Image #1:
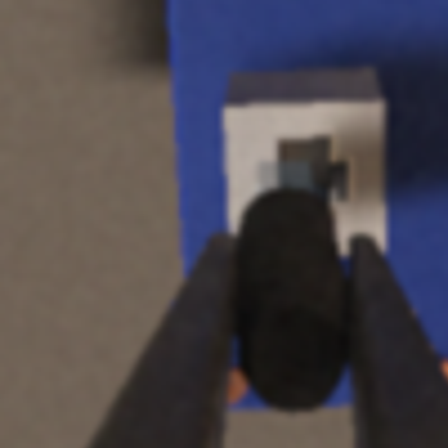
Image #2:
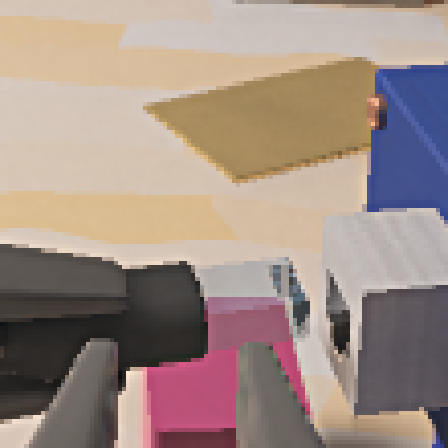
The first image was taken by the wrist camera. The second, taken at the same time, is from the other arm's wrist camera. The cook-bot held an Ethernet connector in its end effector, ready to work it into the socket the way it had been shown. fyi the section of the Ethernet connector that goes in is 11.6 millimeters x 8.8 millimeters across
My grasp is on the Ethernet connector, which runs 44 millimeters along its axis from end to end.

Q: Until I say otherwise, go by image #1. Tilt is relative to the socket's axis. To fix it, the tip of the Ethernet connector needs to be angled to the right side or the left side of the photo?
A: It needs to be angled to the right side.
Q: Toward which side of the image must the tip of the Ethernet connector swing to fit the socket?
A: Right
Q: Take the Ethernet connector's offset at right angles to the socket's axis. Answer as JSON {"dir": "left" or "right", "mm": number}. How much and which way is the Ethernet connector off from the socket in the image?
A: {"dir": "left", "mm": 3.1}
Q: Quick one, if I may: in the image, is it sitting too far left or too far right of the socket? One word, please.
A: left
